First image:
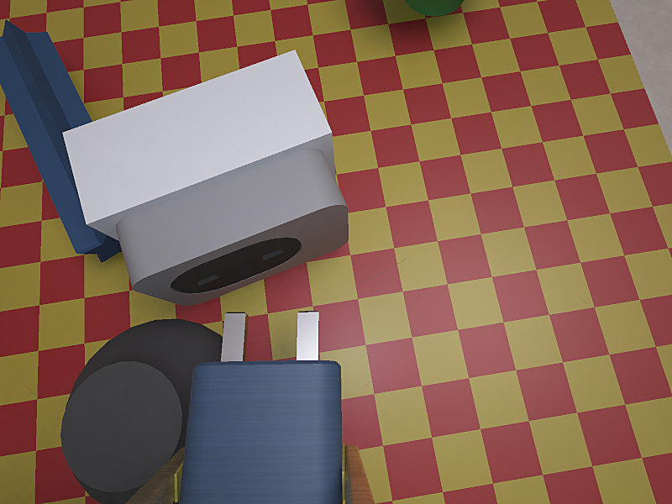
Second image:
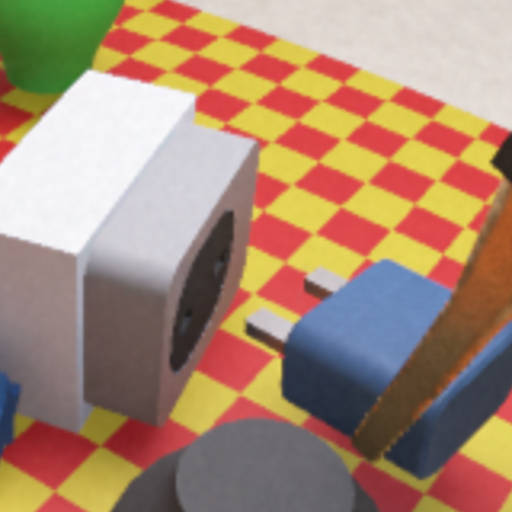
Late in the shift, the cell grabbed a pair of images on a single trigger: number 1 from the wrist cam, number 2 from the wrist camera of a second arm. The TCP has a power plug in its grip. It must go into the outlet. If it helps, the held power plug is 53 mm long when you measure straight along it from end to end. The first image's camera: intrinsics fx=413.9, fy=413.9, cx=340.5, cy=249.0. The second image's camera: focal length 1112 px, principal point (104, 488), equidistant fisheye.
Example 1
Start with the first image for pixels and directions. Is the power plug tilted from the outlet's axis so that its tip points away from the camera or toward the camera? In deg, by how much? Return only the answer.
away, 2.7°

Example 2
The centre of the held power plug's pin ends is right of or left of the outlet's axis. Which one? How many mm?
right, 4.9 mm

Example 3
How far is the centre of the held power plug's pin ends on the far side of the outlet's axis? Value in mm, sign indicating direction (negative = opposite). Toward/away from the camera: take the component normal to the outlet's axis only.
-1.1
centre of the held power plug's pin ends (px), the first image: (272, 312)
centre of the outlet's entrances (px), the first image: (239, 267)
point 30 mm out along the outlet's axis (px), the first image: (271, 358)
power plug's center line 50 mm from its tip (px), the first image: (264, 499)
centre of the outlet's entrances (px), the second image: (203, 290)
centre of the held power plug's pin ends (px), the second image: (281, 298)
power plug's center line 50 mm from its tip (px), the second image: (466, 397)
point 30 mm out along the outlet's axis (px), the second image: (328, 329)
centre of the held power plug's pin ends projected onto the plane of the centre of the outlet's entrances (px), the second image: (211, 276)
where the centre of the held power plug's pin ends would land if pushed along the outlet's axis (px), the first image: (254, 261)
